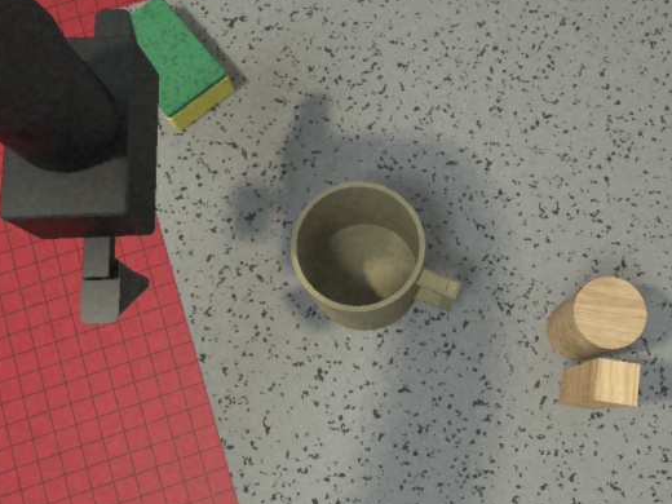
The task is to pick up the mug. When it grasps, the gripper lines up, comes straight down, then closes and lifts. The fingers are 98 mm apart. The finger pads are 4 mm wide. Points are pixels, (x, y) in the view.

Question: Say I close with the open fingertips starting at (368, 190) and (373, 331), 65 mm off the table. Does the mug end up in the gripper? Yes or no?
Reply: Yes
